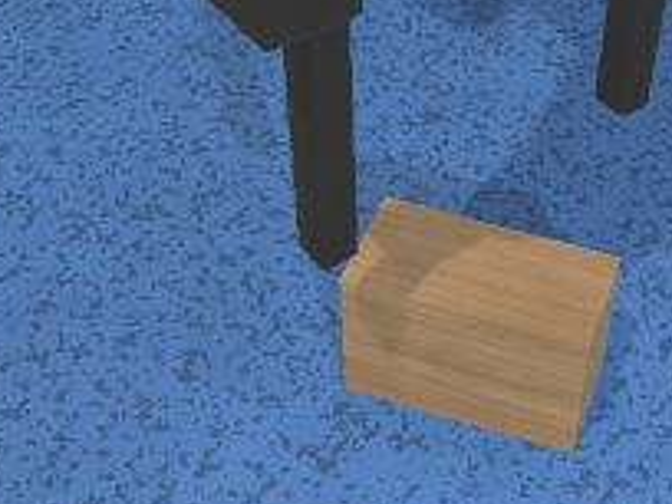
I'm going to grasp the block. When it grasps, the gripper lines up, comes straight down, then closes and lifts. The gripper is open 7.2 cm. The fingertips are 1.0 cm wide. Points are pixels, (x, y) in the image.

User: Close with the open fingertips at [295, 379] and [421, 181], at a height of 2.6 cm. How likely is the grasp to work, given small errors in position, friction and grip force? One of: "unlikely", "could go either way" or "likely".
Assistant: could go either way
